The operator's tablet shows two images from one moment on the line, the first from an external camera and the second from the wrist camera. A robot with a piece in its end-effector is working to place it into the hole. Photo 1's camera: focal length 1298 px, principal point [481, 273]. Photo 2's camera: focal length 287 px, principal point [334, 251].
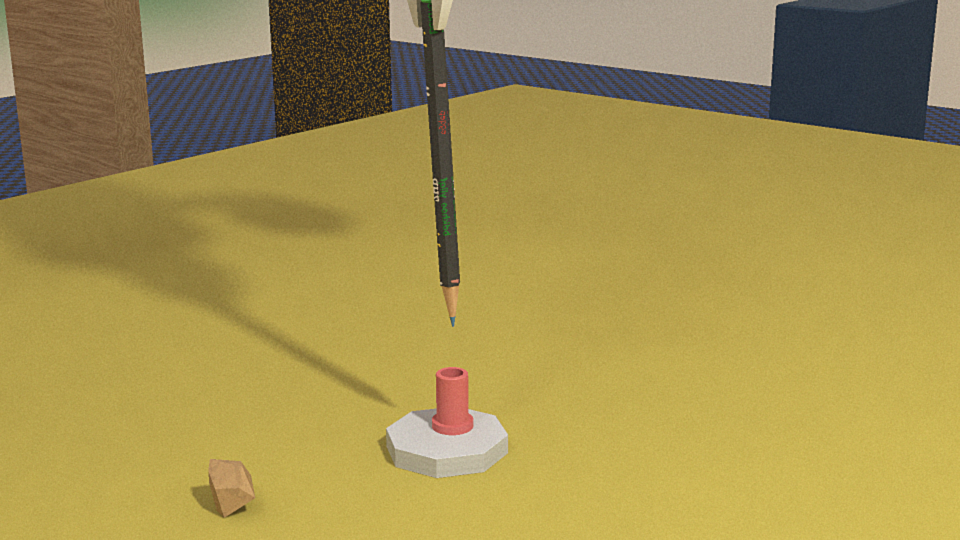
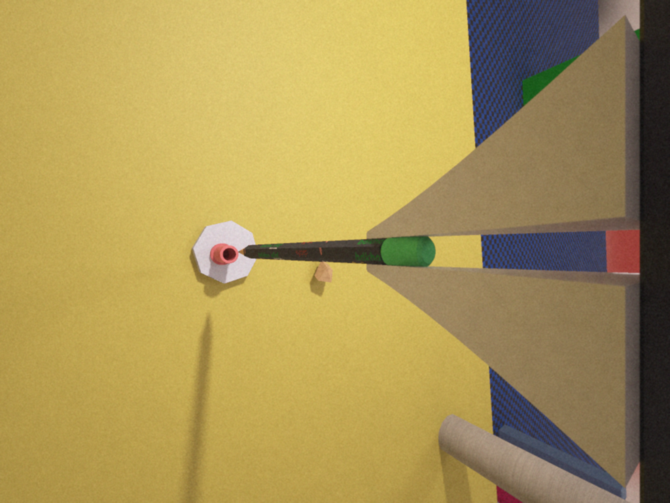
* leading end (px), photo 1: [453, 326]
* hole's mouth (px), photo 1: [451, 372]
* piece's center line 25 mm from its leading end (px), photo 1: [449, 270]
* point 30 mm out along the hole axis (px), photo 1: [450, 306]
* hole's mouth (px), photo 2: [229, 254]
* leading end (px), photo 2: [238, 251]
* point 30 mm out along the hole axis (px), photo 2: [241, 254]
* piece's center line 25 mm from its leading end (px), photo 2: [253, 251]
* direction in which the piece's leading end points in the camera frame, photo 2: [-0.62, 0.00, 0.78]
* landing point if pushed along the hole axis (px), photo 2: [230, 251]
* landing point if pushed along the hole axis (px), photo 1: [453, 374]
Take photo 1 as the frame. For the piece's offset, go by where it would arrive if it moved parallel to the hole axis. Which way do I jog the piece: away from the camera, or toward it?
away
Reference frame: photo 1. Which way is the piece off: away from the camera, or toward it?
toward
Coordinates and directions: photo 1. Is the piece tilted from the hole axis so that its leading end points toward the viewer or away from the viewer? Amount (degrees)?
away, 3°
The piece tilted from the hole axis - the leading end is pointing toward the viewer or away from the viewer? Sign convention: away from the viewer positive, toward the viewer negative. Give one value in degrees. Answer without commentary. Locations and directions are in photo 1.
+3
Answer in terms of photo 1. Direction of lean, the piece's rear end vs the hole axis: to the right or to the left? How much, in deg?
left, 3°
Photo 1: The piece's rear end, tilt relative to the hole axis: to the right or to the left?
left
